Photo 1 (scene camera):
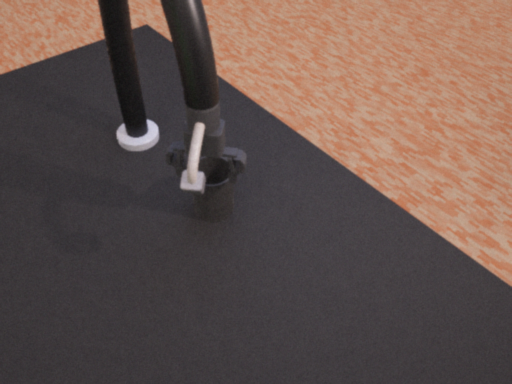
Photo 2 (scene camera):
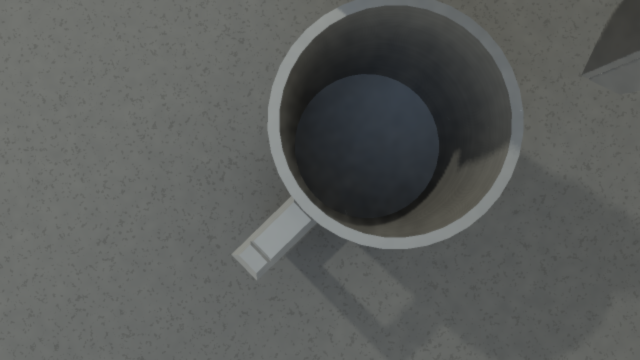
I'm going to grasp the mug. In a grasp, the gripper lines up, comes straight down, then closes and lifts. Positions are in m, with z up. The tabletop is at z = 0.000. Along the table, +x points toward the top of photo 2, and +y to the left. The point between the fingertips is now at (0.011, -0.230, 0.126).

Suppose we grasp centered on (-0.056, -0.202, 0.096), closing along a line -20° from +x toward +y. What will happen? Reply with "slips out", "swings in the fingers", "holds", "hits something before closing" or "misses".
holds
